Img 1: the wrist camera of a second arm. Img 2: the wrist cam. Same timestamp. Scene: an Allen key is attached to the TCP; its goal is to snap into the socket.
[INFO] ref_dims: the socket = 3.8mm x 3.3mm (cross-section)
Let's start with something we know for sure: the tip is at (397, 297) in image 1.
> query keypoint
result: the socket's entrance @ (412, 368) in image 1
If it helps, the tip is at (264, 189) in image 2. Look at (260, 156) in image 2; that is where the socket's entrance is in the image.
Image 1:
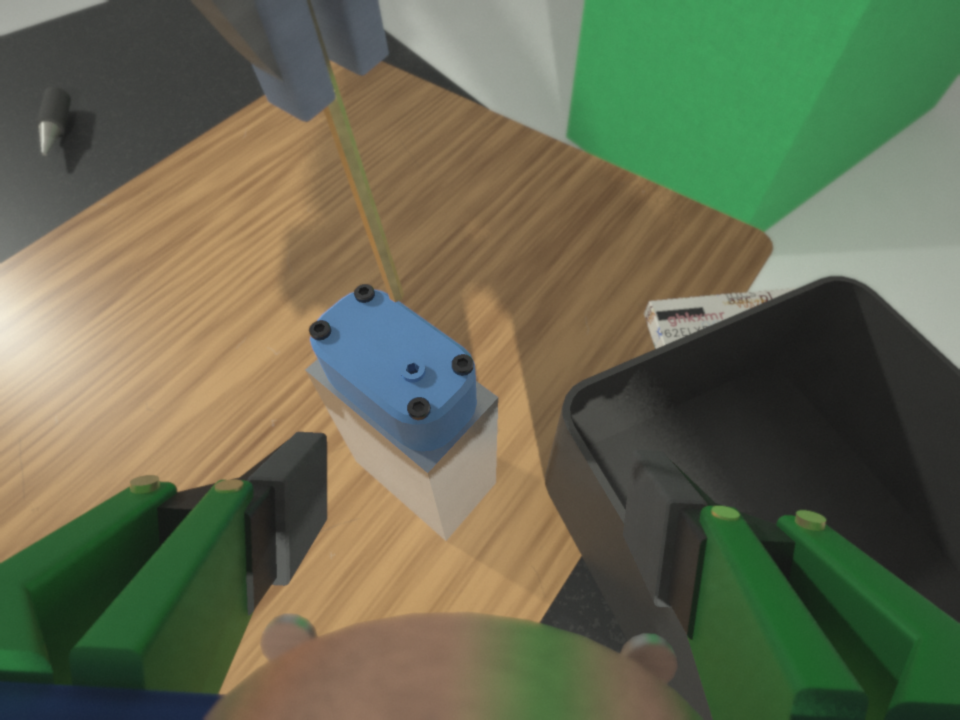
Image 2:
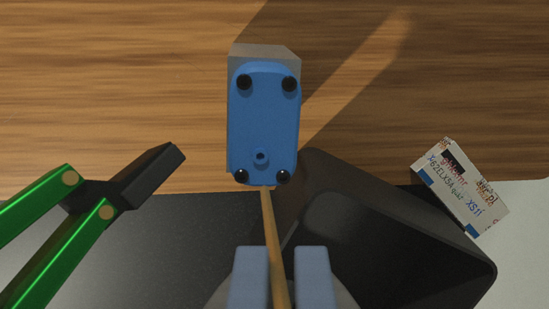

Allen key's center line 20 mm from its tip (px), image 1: (373, 227)
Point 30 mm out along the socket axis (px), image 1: (396, 299)
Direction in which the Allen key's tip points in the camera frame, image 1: [0.10, 0.58, 0.81]
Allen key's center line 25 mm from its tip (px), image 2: (268, 219)
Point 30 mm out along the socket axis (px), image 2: (263, 188)
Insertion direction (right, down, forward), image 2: [-0.09, -0.34, 0.94]
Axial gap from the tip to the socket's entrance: 30.6 mm
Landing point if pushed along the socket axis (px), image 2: (260, 157)
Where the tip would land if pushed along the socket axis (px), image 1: (413, 368)
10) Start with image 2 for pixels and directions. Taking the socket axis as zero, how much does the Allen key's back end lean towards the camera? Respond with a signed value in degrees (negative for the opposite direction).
6.4
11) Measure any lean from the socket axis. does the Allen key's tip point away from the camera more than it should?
yes
